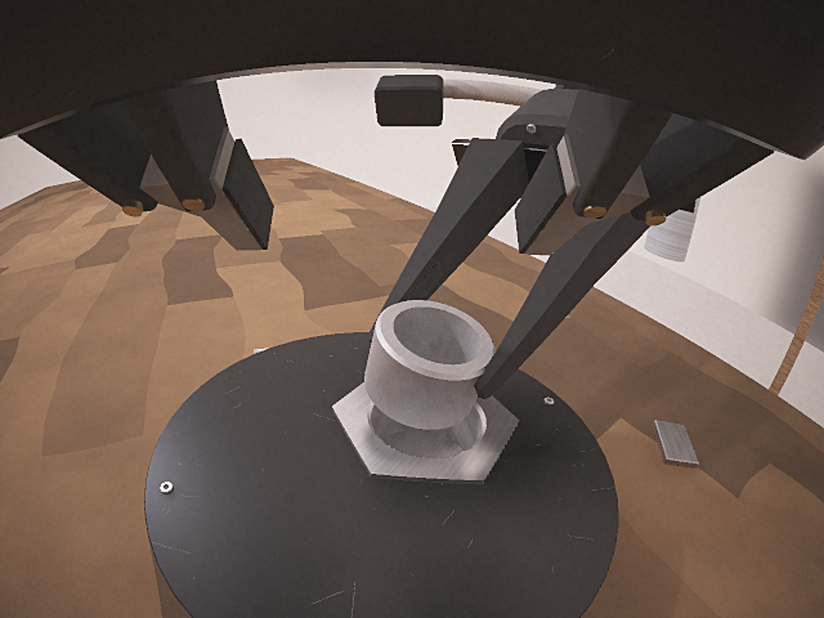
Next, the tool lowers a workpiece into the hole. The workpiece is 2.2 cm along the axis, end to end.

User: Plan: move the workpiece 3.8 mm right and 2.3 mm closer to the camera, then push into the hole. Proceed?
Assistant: No. Swing the workpiece's top 9 deg left and 7 deg farther from the camera, pivoting on its lower end. Then make that move, and slide it straight in.
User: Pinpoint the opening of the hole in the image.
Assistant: (427, 415)
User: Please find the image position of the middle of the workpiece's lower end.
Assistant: (420, 385)
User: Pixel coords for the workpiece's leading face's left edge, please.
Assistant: (365, 371)
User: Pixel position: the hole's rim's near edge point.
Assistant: (422, 455)
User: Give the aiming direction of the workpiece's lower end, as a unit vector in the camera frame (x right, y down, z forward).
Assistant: [-0.23, 0.79, 0.56]
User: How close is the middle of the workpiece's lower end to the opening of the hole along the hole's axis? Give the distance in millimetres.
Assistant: 10.5 mm
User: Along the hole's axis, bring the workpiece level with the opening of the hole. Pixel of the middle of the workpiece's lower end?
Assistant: (417, 409)
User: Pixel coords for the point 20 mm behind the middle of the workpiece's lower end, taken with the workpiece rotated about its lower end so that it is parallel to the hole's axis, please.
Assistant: (426, 333)
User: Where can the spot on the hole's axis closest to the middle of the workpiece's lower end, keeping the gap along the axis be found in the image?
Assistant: (430, 391)
